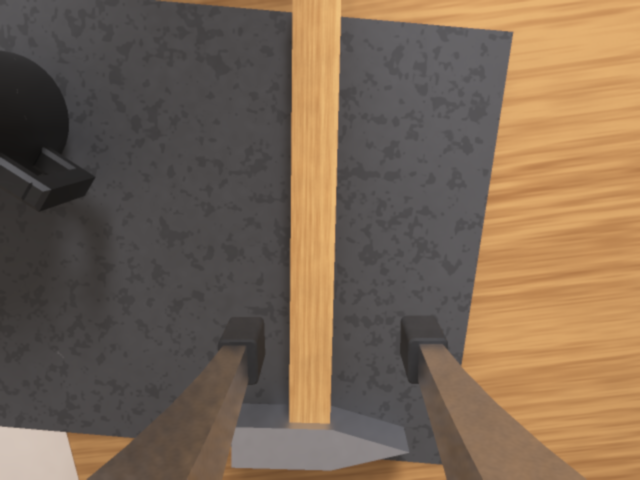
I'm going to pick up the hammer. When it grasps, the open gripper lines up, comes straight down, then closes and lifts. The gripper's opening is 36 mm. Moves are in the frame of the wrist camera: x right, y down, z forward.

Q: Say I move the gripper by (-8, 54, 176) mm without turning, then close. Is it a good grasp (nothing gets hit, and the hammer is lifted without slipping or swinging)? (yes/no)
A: yes

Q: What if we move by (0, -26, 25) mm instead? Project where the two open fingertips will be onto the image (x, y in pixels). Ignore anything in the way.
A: (272, 240) and (388, 238)

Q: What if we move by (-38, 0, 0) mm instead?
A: (124, 337) and (259, 336)

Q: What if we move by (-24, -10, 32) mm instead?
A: (200, 287) and (311, 286)

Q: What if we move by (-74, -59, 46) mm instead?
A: (67, 146) and (169, 145)

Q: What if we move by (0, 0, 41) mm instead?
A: (276, 315) and (382, 315)

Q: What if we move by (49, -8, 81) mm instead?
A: (402, 283) and (489, 282)

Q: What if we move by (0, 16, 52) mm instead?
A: (279, 355) and (379, 354)

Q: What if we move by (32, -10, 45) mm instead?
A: (368, 287) and (472, 286)
